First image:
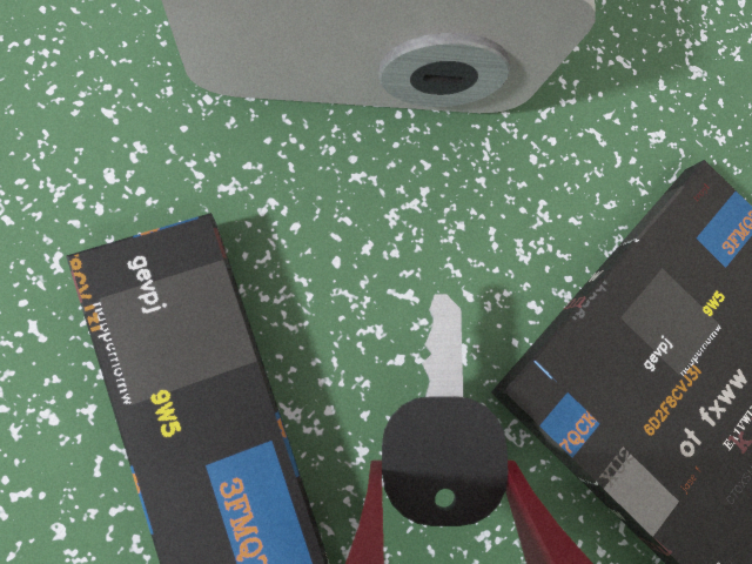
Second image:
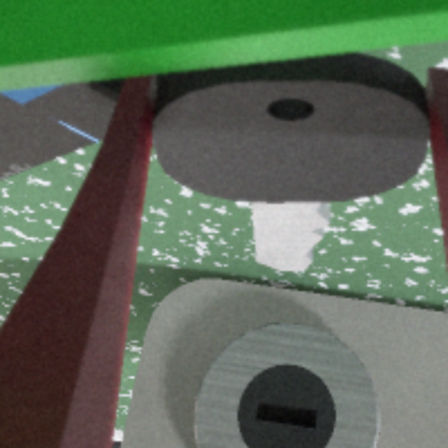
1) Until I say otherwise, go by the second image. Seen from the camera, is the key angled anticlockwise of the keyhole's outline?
Yes
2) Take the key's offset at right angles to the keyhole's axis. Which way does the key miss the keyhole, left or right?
right
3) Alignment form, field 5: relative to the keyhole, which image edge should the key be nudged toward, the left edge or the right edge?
Left edge
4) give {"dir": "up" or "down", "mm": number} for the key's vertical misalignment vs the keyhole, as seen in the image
{"dir": "up", "mm": 6.2}
